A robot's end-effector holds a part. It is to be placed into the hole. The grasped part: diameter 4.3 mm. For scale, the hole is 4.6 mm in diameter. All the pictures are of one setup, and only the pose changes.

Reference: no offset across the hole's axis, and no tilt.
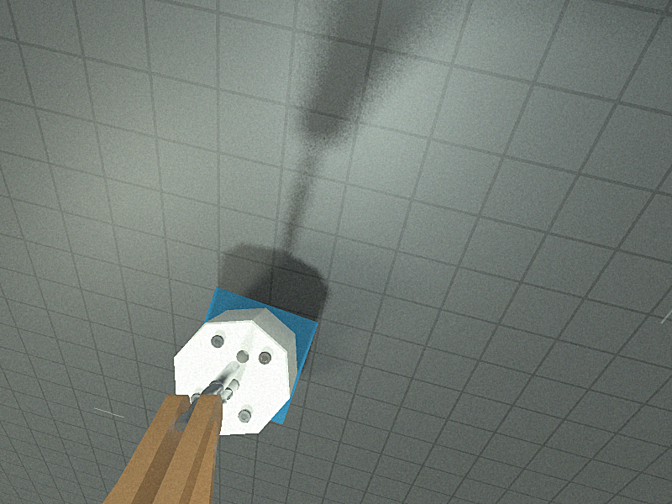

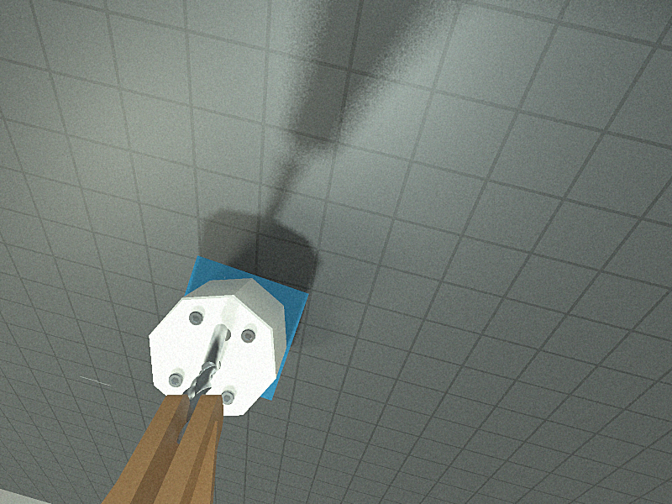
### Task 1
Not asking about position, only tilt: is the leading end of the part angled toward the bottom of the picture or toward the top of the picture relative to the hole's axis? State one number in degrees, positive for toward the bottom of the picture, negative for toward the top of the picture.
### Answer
-12
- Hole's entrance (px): [224, 334]

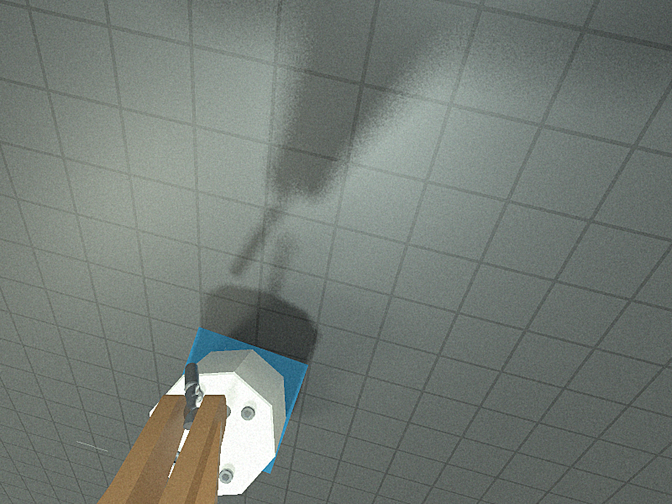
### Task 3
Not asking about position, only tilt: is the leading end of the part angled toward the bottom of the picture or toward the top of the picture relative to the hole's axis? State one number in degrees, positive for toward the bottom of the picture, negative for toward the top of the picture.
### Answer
0
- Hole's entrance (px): [223, 411]

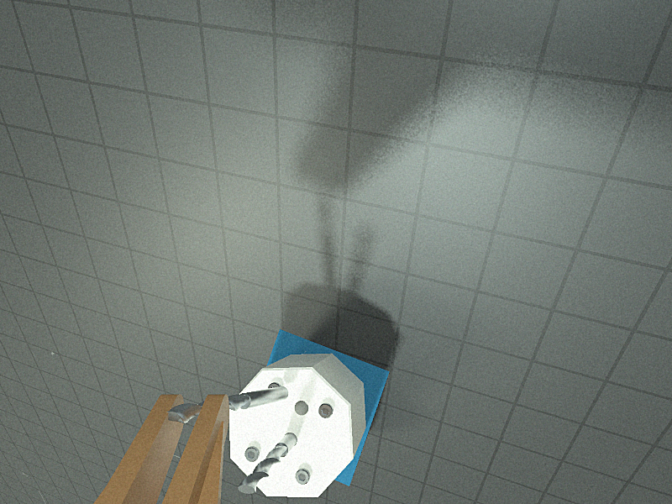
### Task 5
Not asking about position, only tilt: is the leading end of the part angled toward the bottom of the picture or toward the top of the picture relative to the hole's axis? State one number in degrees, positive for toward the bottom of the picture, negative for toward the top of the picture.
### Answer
+5
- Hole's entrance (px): [301, 407]

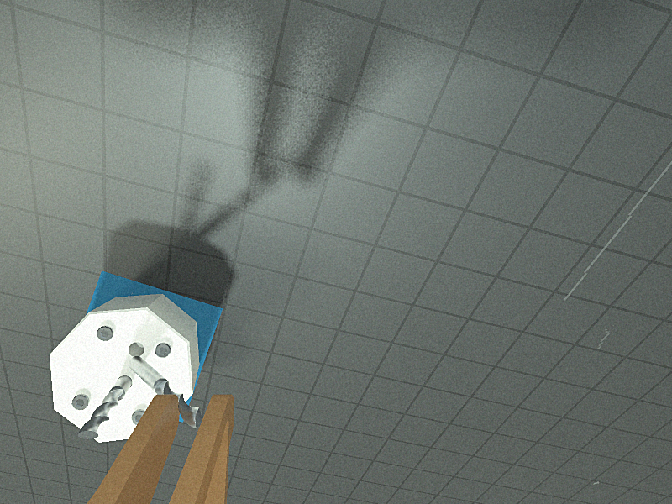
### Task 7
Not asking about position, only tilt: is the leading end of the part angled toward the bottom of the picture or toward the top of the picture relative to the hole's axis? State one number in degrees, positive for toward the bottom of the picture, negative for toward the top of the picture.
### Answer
-3
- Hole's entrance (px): [136, 349]

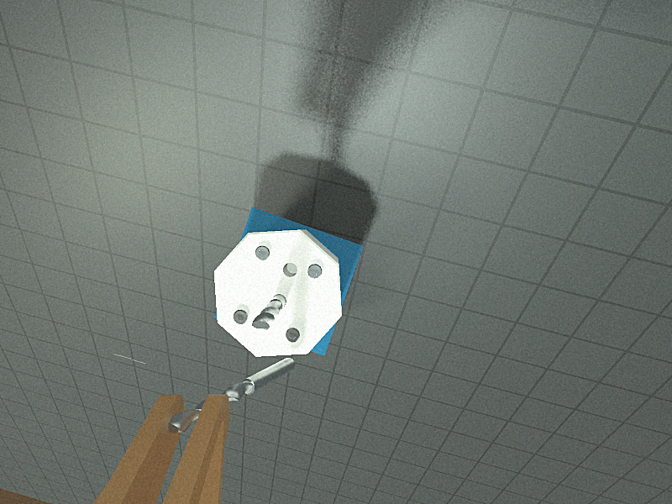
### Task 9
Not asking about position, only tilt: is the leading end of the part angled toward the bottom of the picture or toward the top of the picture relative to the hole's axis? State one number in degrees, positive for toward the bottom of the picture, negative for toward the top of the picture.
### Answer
-1
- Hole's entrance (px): [290, 269]

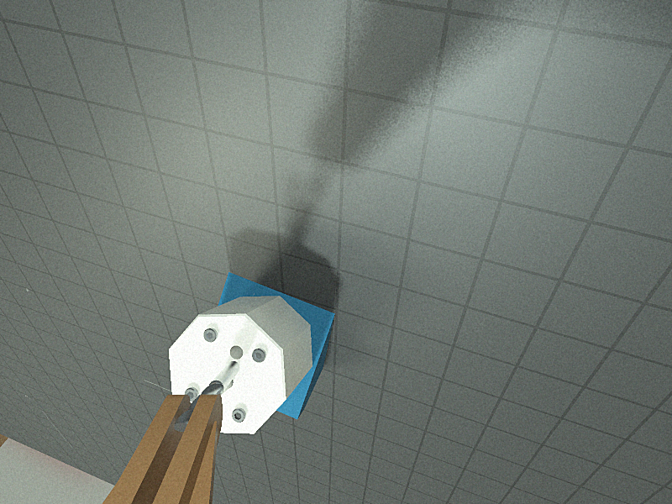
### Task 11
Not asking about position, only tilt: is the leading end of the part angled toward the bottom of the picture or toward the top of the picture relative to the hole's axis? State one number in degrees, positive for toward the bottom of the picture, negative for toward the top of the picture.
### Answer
+4
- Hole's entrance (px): [236, 352]

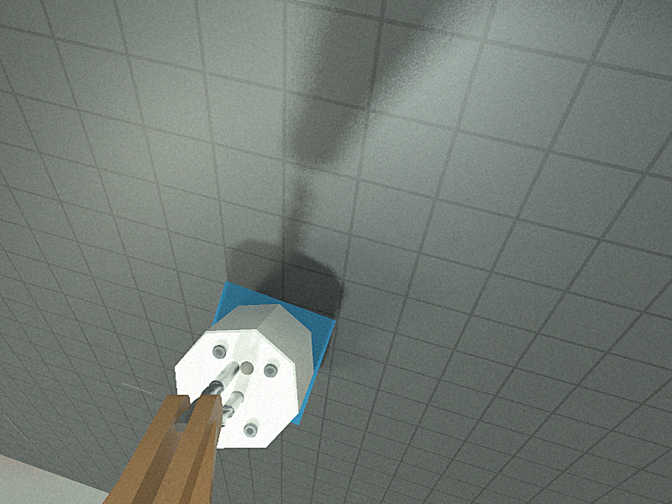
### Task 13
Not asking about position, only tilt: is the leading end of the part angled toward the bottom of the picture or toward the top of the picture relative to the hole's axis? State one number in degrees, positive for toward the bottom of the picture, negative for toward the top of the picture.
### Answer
+7
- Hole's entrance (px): [246, 368]
